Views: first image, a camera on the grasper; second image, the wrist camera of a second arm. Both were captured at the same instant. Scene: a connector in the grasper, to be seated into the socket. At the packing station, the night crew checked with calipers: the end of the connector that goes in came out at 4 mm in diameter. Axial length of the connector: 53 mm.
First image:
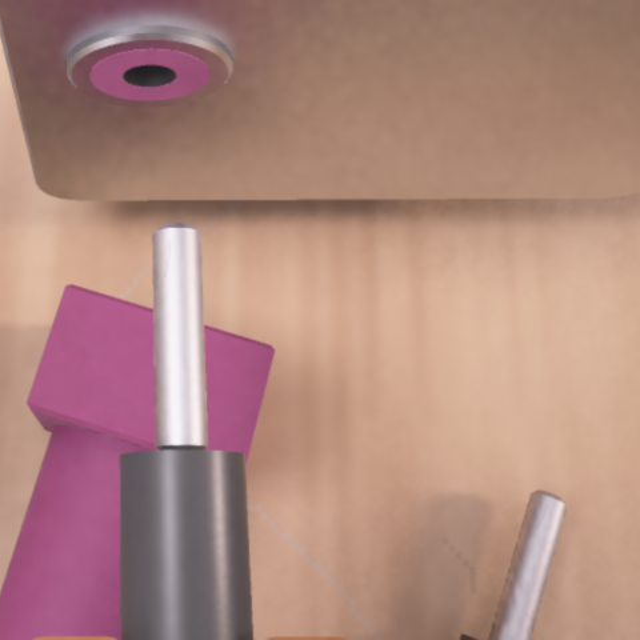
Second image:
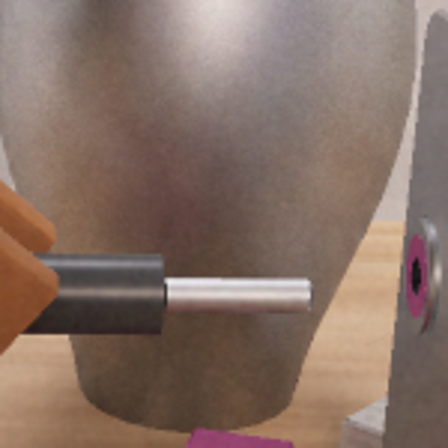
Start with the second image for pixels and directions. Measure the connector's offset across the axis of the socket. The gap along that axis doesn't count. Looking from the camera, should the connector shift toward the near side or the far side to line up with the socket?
Far side

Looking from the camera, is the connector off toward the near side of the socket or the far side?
Near side

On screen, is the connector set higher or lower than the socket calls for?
lower

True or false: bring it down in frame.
False

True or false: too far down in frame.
True
